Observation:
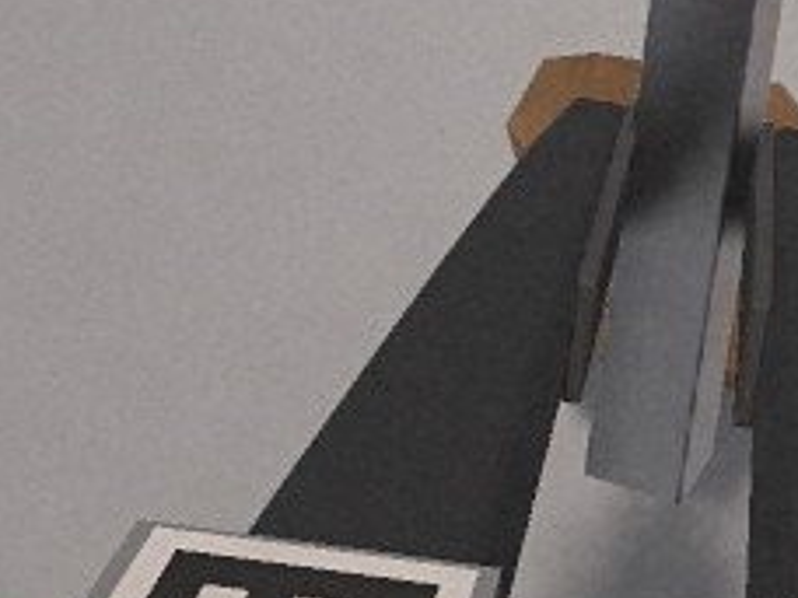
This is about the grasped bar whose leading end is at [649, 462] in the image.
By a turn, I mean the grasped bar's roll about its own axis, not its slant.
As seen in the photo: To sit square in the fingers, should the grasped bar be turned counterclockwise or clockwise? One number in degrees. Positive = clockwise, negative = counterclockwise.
-16.3
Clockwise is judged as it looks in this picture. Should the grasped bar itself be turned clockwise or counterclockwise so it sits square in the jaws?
counterclockwise
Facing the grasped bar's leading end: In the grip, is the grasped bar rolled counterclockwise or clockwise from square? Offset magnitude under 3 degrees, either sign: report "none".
counterclockwise
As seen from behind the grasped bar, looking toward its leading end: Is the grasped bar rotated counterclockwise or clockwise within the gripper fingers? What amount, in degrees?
16.3 degrees clockwise
